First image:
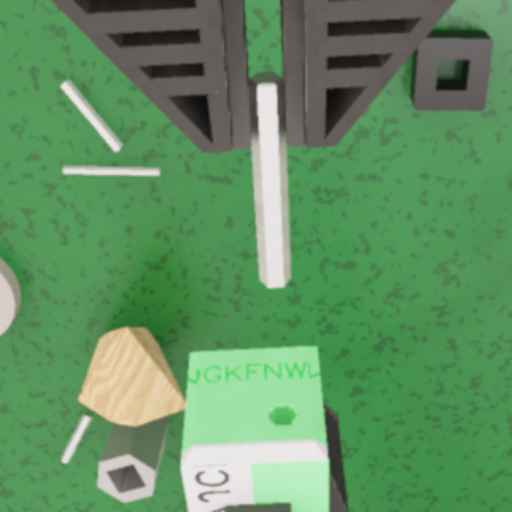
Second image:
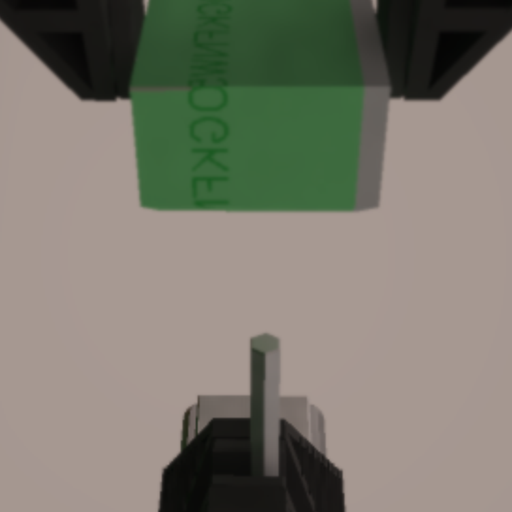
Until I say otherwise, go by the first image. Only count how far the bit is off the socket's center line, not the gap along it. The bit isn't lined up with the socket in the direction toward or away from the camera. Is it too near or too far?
Too far
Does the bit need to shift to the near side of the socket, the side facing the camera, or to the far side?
near
